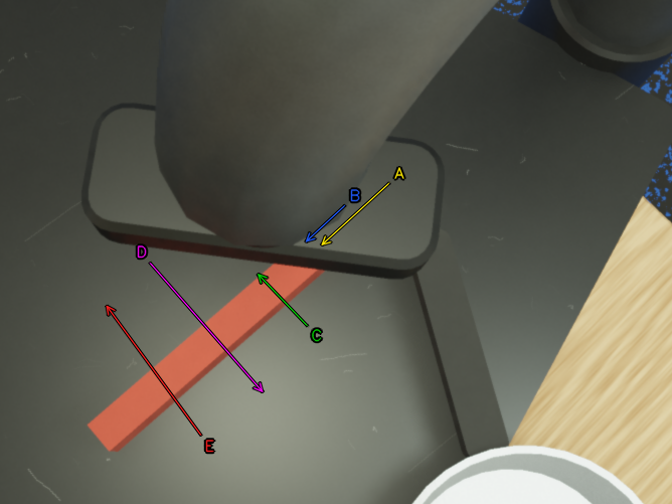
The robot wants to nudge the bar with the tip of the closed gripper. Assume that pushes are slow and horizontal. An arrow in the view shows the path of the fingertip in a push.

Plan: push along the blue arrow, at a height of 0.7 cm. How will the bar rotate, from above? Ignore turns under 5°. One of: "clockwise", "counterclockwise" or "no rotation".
no rotation
